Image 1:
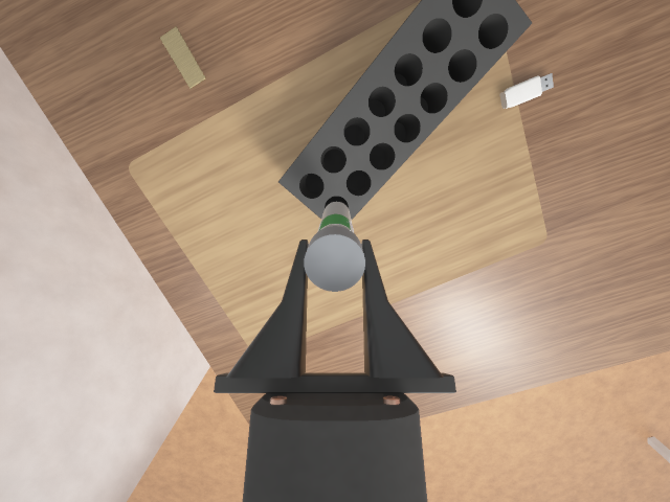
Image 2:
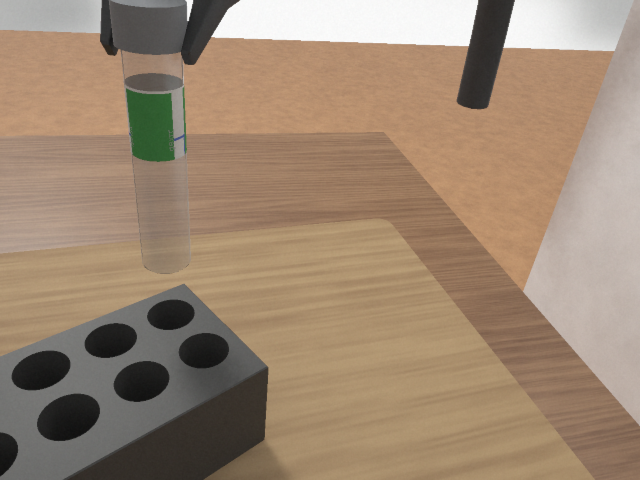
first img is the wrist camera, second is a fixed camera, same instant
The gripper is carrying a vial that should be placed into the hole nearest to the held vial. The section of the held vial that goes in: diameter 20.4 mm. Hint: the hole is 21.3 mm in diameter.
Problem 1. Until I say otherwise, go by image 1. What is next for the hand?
It's lined up and straight, so guide it straight in.
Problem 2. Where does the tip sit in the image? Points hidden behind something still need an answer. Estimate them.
(336, 214)
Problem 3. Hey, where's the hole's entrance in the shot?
(336, 208)
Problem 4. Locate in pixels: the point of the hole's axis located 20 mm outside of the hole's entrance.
(336, 212)
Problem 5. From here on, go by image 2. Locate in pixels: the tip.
(166, 261)
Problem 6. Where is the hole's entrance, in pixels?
(171, 314)
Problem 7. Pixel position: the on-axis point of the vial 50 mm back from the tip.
(159, 155)
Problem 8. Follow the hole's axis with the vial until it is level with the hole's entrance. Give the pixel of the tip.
(171, 314)
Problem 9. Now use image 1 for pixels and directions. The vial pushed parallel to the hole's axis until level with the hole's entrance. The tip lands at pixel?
(336, 208)
